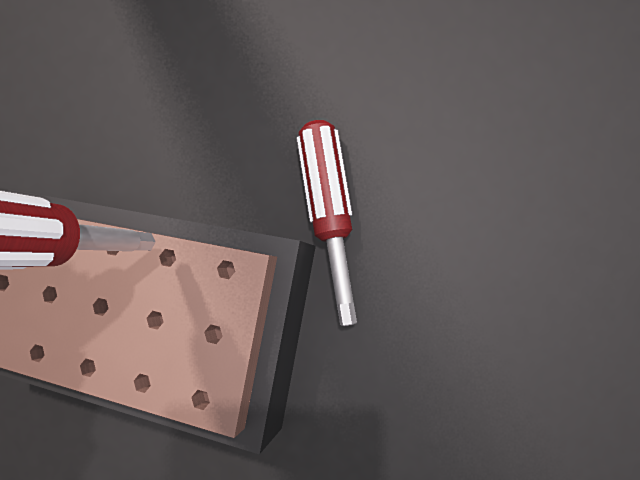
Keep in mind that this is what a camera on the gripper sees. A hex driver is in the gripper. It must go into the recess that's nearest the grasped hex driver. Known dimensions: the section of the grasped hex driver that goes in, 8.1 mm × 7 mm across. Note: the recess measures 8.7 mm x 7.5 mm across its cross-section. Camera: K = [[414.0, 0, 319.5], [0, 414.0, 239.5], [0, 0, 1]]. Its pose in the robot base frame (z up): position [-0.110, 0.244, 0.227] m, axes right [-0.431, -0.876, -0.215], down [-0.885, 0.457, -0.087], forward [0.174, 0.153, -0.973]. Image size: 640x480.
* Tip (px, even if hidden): [147, 241]
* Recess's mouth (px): [167, 257]
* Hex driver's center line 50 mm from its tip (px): [35, 233]
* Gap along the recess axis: 17.8 mm
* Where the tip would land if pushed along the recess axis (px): [172, 245]
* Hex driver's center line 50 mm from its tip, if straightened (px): [36, 227]

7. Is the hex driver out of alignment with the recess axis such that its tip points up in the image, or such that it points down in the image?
Up

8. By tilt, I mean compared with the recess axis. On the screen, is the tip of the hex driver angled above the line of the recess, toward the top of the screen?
Yes

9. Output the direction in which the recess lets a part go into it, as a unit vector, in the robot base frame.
[0.00, 0.00, -1.00]

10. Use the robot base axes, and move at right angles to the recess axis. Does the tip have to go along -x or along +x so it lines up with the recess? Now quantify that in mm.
-x, 3.9 mm

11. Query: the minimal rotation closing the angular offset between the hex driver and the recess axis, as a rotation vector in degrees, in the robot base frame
[1, 2, 0]

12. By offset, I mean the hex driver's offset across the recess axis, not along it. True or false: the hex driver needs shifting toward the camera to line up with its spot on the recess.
False

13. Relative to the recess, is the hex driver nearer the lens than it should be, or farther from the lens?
Nearer

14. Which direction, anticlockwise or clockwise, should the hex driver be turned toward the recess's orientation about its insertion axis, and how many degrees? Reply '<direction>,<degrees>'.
clockwise,10

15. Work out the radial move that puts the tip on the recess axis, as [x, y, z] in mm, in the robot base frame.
[-3.9, 4.5, 0.0]
